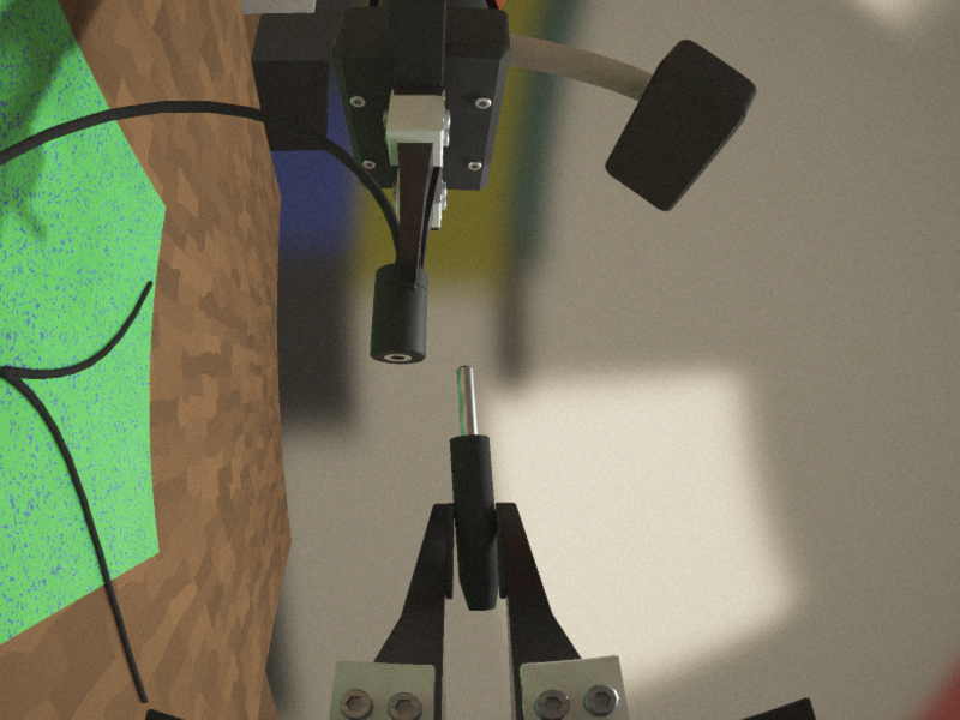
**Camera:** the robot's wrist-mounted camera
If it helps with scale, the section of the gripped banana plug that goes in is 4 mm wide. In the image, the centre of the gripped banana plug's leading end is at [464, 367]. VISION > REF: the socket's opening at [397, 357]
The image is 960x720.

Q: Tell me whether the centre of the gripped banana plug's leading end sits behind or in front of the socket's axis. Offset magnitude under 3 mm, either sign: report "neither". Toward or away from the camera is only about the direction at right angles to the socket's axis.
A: In front
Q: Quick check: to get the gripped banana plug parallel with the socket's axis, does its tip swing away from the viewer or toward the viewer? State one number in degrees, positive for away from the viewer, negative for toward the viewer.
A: -7
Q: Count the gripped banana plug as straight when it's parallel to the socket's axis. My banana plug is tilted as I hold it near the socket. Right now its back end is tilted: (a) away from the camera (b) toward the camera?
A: b
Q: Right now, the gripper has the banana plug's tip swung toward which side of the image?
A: Left
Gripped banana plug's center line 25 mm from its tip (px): [471, 468]
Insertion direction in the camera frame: [0.00, -0.97, 0.25]
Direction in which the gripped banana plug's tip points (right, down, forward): [-0.07, -0.93, 0.35]
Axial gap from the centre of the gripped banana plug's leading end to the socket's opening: 0.0055 m
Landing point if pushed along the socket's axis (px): [464, 346]
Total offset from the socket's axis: 0.0219 m
